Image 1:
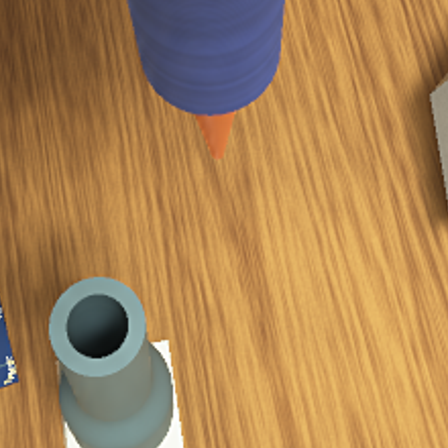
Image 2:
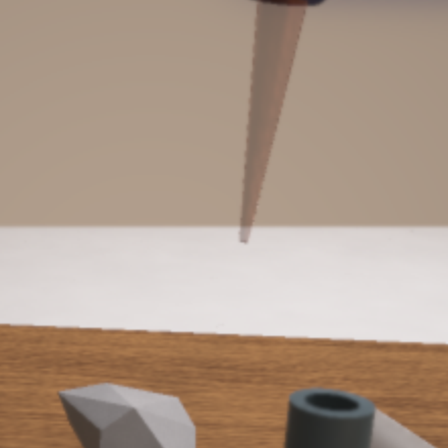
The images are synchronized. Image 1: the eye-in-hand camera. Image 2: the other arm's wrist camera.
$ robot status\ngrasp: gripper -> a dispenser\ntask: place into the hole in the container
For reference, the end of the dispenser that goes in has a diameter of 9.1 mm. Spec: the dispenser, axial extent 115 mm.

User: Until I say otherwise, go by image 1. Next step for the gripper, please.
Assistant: Swing the dispenser's rear end 2° right and 5° up in the image, pivoting on its tip. Shift the dispenser 1.83 cm left and 1.92 cm down in the image. Then push it straight in.
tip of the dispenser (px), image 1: [217, 153]
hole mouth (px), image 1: [97, 325]
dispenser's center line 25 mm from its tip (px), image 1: [214, 102]
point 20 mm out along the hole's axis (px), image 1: [88, 295]
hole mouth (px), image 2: [331, 402]
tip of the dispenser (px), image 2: [243, 241]
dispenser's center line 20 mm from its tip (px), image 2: [259, 139]
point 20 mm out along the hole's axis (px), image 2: [344, 293]
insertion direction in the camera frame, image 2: [-0.05, 0.97, 0.24]
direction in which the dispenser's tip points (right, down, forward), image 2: [-0.12, 0.95, 0.29]
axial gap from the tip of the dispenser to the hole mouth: 2.54 cm
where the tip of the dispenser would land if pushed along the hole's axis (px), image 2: [233, 363]
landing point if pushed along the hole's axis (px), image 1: [214, 205]

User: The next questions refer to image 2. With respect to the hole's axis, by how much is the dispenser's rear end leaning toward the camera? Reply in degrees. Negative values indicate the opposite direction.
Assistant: 2
